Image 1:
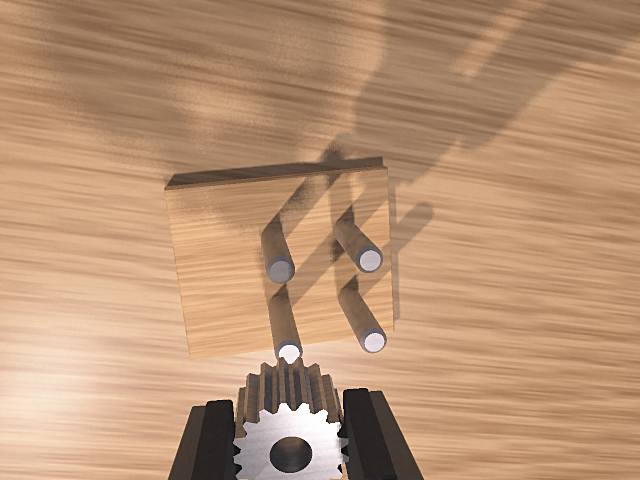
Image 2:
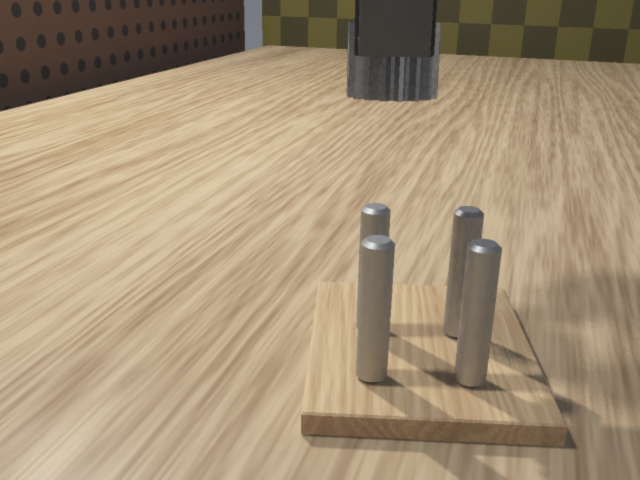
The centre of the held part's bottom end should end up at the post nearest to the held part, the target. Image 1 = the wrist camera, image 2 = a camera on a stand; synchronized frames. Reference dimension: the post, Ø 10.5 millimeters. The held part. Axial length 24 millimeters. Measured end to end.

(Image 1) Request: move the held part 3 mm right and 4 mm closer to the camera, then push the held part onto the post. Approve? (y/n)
No. That move goes the wrong way. Tilt the held part's back end 4° right, pivoting on its leading end. Shift the held part 3 mm right and 4 mm farther from the camera. Then push it straight on.
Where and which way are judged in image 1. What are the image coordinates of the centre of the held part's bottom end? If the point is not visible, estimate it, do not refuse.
(287, 402)
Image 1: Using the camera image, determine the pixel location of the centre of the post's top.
(289, 354)
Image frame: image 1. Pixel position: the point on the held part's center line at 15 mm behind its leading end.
(289, 433)
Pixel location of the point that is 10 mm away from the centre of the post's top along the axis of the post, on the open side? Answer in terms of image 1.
(291, 367)
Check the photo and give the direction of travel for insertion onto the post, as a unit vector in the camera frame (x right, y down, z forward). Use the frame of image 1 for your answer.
[-0.15, -0.25, 0.96]
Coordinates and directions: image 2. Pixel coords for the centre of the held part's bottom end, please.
(391, 96)
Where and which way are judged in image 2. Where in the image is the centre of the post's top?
(376, 206)
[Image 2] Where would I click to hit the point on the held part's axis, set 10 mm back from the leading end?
(392, 66)
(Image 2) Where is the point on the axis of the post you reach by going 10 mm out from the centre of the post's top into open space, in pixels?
(377, 178)
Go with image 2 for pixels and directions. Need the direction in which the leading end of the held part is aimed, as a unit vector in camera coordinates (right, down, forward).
[-0.01, 0.95, 0.30]
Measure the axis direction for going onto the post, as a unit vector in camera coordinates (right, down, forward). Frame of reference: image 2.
[-0.02, 0.93, 0.36]
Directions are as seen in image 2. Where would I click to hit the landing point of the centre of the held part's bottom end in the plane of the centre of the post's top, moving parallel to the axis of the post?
(385, 203)
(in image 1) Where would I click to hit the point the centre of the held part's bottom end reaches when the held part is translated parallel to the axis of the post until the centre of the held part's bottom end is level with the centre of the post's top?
(278, 347)
